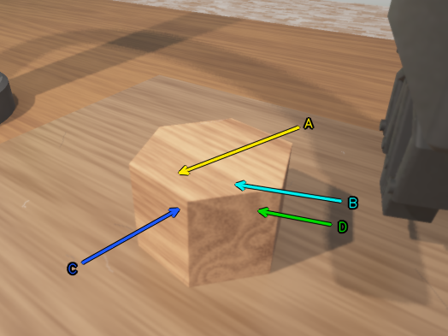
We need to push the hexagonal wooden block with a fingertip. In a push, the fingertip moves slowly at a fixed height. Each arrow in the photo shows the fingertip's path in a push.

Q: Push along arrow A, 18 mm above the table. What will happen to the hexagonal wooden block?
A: It slides, and turns counterclockwise by about 50° (seen from above).

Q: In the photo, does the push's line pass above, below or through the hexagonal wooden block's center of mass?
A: Above it

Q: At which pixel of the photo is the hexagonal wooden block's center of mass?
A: [211, 196]

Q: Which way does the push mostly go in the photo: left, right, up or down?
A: left
